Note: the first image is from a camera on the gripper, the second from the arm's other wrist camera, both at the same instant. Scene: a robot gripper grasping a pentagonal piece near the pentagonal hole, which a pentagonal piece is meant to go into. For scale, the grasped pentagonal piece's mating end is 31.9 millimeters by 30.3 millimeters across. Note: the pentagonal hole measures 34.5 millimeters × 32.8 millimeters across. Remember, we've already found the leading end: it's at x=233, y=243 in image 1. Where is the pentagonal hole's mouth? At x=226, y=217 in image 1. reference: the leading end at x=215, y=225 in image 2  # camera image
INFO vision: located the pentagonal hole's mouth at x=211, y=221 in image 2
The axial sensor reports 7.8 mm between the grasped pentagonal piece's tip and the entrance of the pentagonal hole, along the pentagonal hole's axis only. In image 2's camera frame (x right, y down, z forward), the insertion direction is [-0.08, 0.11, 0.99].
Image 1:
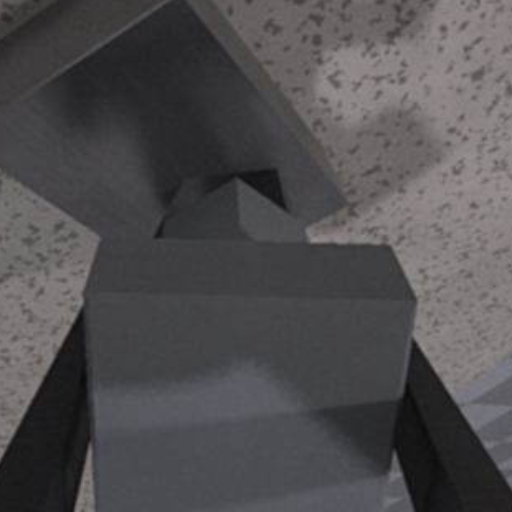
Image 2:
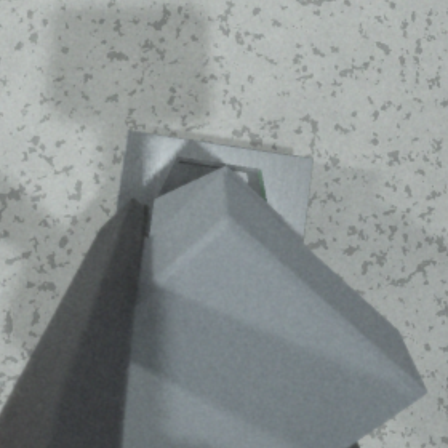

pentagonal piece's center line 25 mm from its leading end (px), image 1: x=237, y=311
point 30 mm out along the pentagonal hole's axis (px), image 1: x=262, y=331
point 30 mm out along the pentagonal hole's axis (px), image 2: x=228, y=232
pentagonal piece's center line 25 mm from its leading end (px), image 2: x=219, y=288
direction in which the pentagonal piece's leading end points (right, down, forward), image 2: [0.02, -0.34, 0.94]
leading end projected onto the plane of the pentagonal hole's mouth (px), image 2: x=211, y=223
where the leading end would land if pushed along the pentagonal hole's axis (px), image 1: x=225, y=216
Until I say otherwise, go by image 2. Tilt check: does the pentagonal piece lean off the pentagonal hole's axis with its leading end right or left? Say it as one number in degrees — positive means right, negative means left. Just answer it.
5
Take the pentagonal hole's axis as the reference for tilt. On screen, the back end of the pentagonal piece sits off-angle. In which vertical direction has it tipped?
Down
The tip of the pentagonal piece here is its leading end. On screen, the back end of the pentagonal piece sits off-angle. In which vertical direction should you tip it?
Up
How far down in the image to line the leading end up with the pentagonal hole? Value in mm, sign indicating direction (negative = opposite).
0
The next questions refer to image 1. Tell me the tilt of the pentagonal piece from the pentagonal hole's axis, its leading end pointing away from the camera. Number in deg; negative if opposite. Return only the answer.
26
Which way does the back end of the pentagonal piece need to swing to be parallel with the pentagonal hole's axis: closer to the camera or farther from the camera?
farther
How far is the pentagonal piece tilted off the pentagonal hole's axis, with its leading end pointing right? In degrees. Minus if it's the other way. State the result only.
8
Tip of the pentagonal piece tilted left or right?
Right
